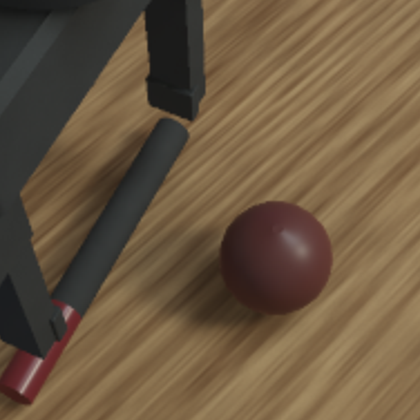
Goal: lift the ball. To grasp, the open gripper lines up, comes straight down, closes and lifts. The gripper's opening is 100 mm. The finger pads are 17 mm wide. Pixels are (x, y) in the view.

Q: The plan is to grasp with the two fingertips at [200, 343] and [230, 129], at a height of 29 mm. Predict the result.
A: It slips out as the fingers close.
